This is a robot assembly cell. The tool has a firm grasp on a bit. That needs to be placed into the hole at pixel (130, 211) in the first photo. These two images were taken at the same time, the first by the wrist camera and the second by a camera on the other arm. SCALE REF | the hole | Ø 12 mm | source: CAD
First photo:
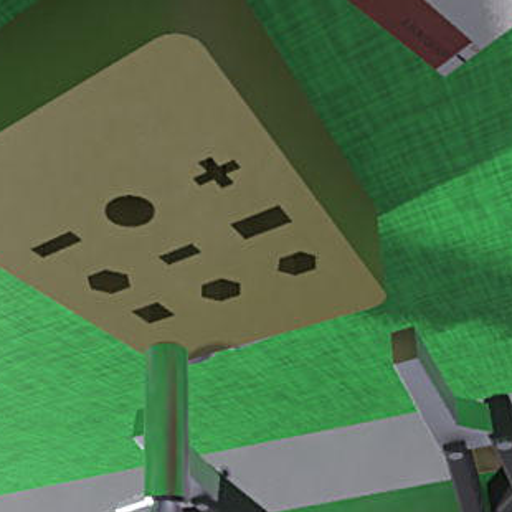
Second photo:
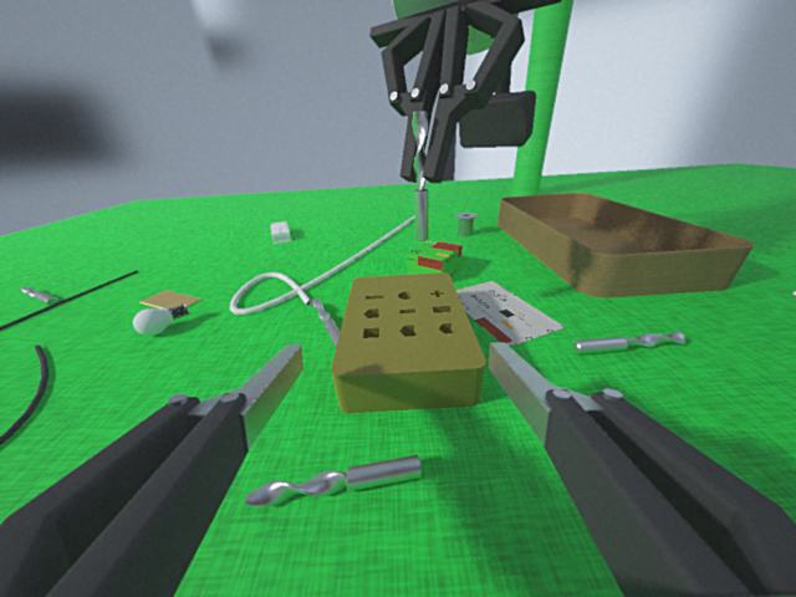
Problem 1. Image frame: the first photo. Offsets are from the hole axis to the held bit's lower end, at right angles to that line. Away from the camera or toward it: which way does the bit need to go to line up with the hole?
away
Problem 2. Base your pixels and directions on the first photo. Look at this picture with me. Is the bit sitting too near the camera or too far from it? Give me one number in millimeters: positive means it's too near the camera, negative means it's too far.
+10.4 mm
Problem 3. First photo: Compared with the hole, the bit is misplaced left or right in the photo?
Right
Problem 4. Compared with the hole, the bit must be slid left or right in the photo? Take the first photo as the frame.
Left
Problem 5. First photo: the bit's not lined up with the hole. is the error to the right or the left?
to the right
